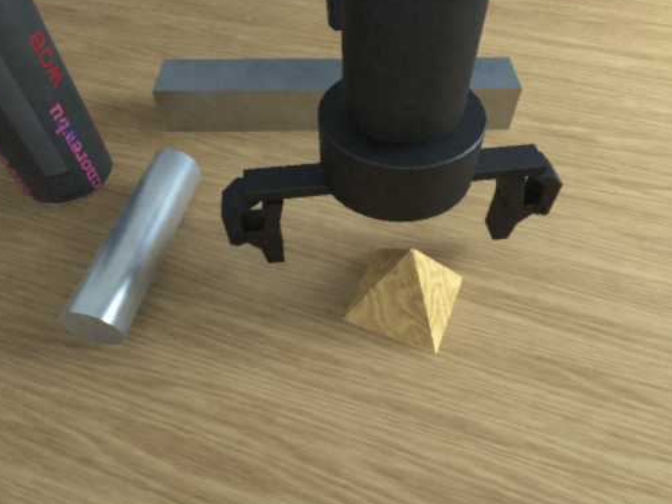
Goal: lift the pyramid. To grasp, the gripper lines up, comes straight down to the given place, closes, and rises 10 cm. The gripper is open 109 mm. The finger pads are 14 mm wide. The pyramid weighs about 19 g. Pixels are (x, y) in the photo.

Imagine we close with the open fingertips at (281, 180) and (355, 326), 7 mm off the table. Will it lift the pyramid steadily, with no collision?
No
